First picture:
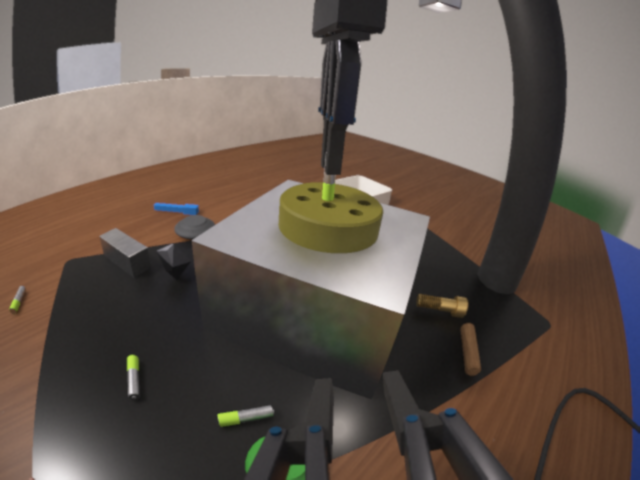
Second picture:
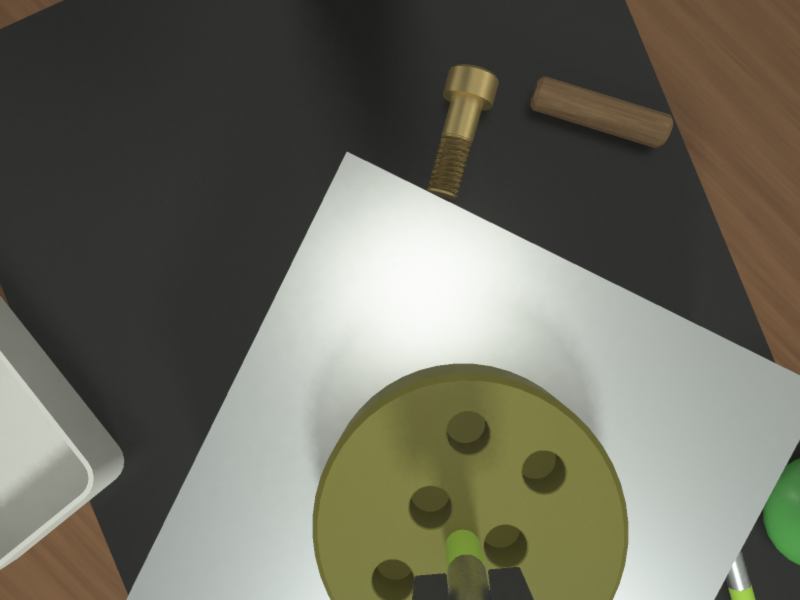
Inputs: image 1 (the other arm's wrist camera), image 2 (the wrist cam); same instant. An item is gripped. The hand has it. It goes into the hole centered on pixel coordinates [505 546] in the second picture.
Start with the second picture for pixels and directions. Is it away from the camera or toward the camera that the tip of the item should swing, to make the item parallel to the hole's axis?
away
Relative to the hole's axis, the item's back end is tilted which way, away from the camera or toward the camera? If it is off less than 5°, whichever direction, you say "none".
none
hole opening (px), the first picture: (329, 204)
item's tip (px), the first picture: (327, 198)
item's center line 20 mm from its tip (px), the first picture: (329, 178)
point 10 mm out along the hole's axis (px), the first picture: (330, 194)
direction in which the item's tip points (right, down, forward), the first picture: [-0.07, 0.86, 0.50]
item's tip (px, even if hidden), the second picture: (462, 546)
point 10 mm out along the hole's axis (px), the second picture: (510, 560)
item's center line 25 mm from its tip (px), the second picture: (468, 589)
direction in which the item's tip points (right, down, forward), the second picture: [0.05, -0.05, 1.00]
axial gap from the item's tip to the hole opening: 0.3 mm
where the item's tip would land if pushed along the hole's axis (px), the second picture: (462, 545)
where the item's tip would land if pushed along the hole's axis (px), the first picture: (327, 199)
